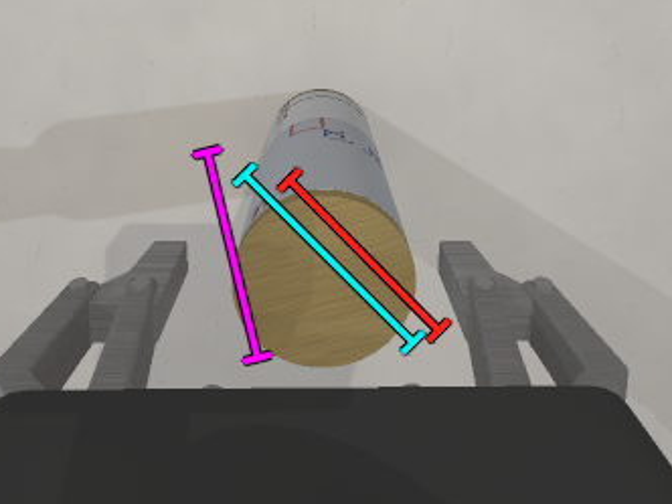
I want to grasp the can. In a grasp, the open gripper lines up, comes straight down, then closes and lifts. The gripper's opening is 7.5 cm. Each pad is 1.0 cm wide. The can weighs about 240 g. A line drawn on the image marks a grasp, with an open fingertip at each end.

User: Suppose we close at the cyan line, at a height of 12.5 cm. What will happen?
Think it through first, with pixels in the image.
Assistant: Open fingertips: (244, 174) and (413, 342)
Way in: clear.
The fingers overlap it by 0.9 cm from their tips.
Width at the pads: 5.2 cm
Once gripped, the pads press on it head-on.
Weight: about 240 g
Center of mass: (322, 187), 0.3 cm horizontally from the middle of where it's gripped
The pads can hold that.
Answer: It's held firmly, and lifts cleanly.
